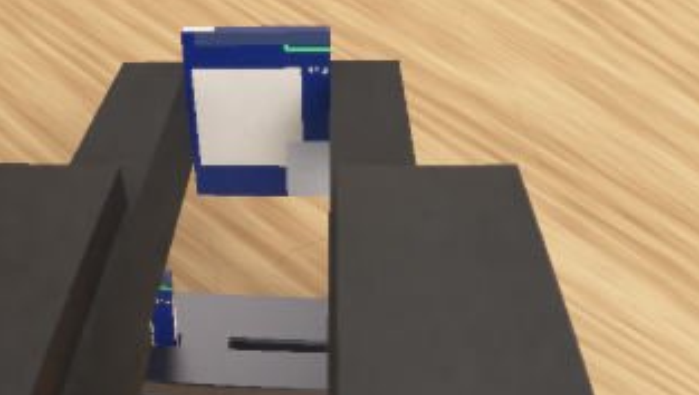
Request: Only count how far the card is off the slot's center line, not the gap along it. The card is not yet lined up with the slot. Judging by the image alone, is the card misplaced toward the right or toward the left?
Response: Toward the left
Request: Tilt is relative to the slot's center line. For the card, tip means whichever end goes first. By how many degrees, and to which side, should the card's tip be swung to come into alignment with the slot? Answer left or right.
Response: 4 degrees, left
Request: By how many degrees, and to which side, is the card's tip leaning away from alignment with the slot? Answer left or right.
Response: 4 degrees, right
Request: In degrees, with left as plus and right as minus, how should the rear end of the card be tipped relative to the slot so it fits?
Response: -4°
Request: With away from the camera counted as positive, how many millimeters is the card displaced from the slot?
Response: -2.4 mm
